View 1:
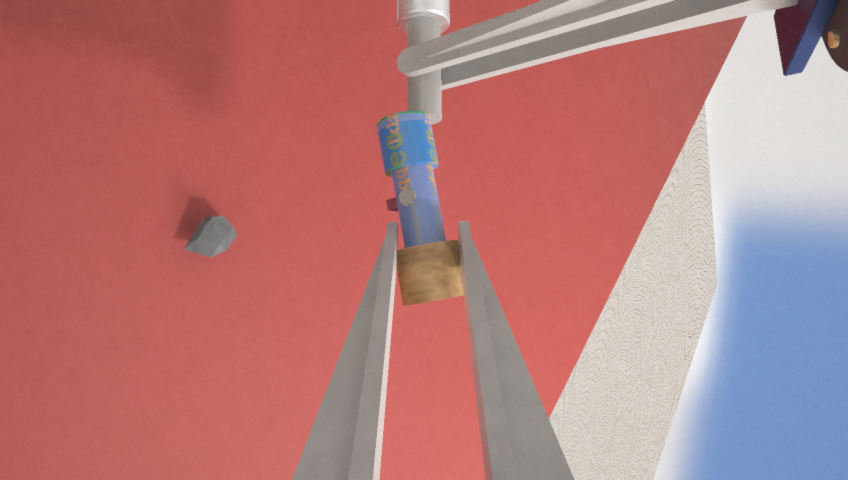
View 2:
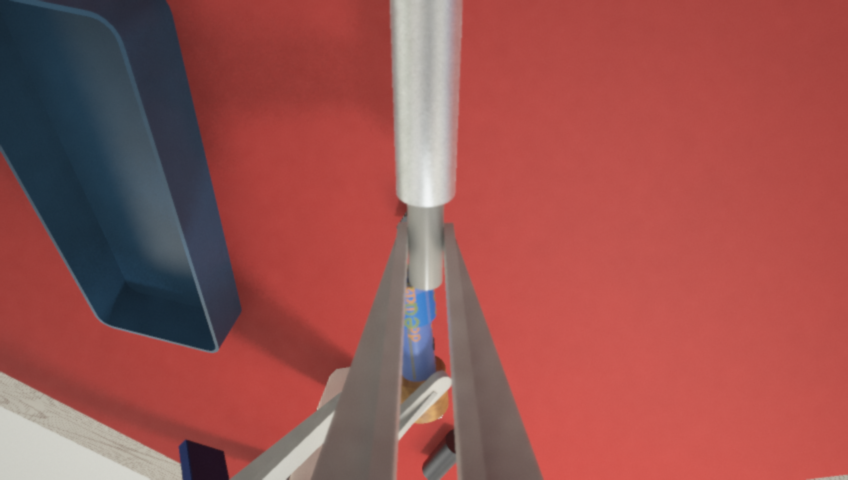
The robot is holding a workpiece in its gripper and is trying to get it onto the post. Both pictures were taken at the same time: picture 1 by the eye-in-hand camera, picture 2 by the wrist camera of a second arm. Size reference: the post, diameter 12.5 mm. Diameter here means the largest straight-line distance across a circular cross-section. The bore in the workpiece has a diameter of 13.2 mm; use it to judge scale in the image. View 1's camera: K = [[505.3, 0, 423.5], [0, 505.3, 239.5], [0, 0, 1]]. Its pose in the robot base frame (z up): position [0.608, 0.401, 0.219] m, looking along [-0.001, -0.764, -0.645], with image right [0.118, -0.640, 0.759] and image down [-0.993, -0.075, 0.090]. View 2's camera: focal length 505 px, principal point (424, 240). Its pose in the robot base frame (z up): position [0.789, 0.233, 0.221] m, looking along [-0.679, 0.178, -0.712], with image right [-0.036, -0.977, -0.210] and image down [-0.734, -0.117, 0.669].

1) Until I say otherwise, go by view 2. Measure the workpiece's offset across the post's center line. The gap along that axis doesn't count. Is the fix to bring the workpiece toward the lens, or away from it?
Toward the lens, 5.3 mm.
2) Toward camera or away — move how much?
5.3 mm toward the camera.
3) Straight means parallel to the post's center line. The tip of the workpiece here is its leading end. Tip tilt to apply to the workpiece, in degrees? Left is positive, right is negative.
-5°
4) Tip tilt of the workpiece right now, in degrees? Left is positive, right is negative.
+5°
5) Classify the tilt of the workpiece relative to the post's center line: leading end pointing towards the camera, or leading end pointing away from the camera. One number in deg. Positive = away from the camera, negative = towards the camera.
8
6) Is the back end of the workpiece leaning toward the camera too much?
Yes
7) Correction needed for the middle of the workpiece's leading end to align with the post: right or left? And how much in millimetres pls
Right, 6.6 mm
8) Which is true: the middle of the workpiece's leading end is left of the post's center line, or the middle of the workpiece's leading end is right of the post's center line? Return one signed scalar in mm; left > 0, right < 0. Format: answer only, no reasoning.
6.6
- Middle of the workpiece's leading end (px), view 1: (402, 120)
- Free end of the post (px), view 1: (424, 119)
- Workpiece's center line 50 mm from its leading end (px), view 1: (428, 259)
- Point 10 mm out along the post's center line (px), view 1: (424, 146)
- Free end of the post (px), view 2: (425, 279)
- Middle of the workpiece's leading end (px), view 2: (408, 274)
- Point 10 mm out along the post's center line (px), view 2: (425, 300)
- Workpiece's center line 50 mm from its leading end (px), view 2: (419, 378)
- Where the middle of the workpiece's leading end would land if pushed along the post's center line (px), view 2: (407, 271)
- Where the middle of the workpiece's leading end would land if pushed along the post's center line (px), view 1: (402, 116)
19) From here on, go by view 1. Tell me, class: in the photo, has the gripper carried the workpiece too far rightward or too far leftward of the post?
It has carried it too far leftward.
